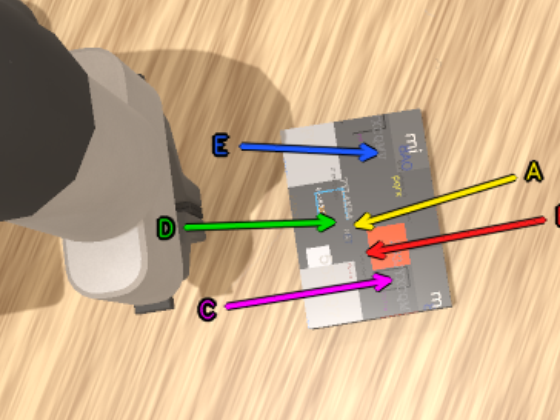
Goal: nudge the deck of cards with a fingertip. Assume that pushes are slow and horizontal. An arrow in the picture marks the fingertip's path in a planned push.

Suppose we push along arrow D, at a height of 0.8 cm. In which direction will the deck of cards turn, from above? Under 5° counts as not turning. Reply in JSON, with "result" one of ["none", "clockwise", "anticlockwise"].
{"result": "none"}
